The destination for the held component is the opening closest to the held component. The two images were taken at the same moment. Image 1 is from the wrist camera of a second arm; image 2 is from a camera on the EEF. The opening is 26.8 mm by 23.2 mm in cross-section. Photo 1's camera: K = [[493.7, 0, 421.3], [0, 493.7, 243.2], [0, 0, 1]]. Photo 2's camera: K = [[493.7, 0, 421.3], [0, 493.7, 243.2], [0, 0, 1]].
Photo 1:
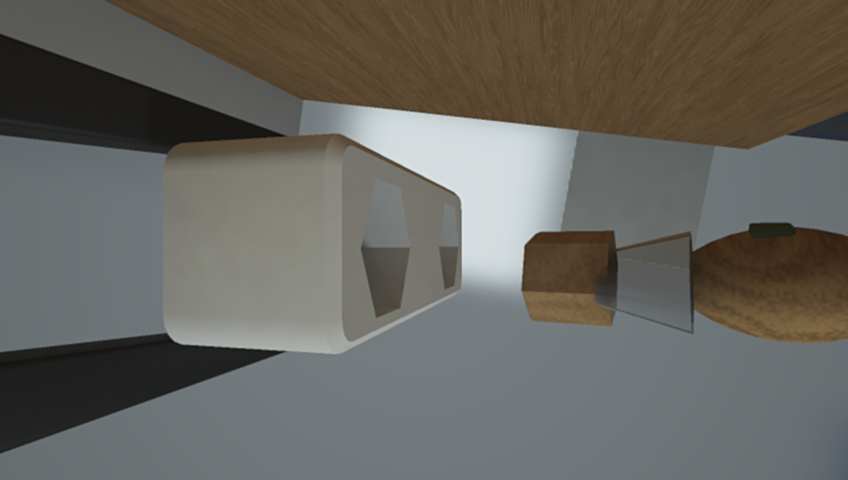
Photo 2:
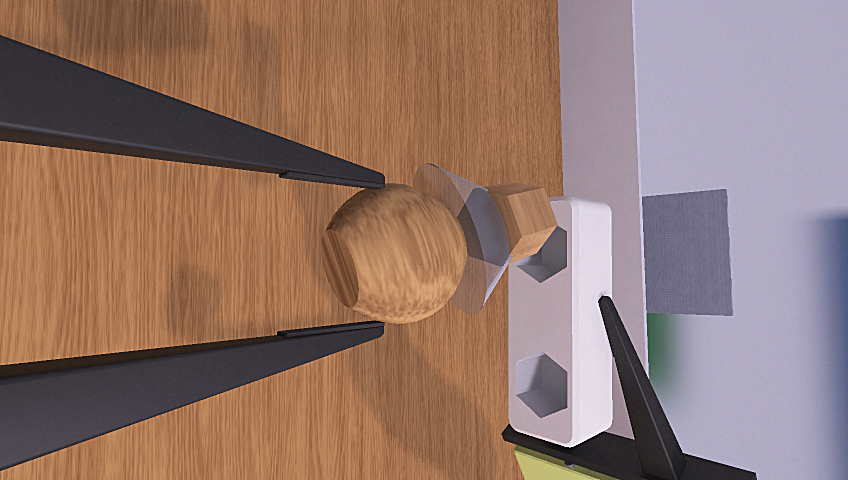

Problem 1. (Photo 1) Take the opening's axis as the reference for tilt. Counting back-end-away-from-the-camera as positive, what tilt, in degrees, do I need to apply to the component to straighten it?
12 degrees
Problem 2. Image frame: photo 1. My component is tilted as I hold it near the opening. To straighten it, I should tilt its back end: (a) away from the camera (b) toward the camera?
a
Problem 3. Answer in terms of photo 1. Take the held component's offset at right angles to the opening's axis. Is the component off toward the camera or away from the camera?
away from the camera
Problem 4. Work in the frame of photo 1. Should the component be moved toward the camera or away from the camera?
toward the camera
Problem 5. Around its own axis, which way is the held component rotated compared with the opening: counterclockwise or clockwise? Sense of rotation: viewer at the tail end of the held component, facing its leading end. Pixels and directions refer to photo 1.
Counterclockwise
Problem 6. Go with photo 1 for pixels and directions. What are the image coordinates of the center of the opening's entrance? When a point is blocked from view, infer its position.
(449, 246)
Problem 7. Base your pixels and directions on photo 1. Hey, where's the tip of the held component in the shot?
(532, 275)
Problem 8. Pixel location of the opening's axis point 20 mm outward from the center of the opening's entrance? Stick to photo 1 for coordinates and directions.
(521, 246)
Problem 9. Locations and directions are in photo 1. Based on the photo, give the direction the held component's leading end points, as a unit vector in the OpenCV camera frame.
[-0.89, 0.00, 0.46]
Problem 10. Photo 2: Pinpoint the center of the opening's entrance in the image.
(540, 249)
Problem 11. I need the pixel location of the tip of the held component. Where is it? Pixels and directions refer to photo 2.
(525, 216)
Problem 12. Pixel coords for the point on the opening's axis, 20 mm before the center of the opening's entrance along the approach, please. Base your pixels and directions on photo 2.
(510, 248)
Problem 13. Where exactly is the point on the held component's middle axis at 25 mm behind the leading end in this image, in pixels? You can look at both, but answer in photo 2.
(480, 229)
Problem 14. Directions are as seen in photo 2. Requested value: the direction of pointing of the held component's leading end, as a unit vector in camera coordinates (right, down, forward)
[0.71, -0.19, 0.68]
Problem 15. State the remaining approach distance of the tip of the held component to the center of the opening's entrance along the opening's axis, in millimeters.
22.4 mm
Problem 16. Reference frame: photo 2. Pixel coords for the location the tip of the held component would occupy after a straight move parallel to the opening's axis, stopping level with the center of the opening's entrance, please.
(559, 220)
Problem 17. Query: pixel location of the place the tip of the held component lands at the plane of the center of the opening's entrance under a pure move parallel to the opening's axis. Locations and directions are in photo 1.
(457, 274)
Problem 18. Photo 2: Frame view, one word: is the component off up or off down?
up
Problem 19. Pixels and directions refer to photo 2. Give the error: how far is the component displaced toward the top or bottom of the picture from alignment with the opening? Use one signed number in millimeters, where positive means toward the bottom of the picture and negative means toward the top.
-11.7 mm
